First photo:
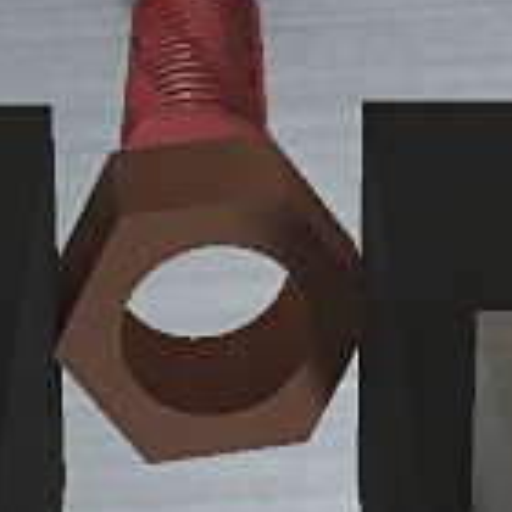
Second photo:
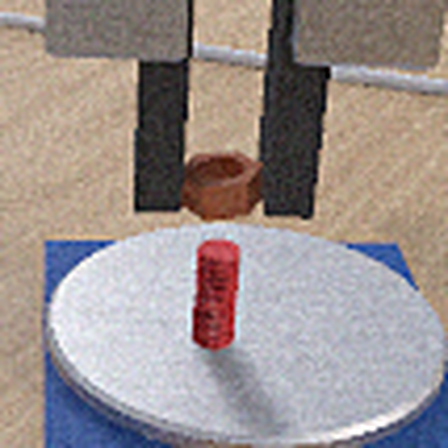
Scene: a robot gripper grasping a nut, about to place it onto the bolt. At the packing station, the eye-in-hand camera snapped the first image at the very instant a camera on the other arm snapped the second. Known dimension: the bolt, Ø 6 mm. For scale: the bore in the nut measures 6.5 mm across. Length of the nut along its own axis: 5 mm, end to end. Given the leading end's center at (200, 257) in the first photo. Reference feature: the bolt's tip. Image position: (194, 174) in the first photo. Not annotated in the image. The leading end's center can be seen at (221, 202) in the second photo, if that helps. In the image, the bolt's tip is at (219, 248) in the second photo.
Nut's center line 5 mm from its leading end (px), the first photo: (215, 330)
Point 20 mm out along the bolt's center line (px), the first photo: (191, 486)
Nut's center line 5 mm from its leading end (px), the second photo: (220, 169)
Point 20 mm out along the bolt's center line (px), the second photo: (230, 112)
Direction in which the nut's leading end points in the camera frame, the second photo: [0.07, 0.87, 0.49]
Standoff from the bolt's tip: 7 mm
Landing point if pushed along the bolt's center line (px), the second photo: (217, 250)
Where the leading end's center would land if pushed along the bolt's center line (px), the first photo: (201, 162)

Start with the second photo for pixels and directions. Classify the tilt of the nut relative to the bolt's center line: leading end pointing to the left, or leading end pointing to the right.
Right

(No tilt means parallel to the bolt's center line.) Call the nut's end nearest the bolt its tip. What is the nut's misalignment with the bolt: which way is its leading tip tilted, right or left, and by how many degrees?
Right, 6 degrees

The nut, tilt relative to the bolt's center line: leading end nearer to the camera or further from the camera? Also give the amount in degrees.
Further, 2°

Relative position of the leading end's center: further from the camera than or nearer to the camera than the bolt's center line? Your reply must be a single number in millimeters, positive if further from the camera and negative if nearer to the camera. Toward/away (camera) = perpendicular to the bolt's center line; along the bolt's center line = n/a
-1

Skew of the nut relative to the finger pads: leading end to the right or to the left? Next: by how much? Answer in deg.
Right, 6°

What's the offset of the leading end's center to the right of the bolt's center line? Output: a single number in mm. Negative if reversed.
0

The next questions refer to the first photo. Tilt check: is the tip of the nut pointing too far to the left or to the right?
left
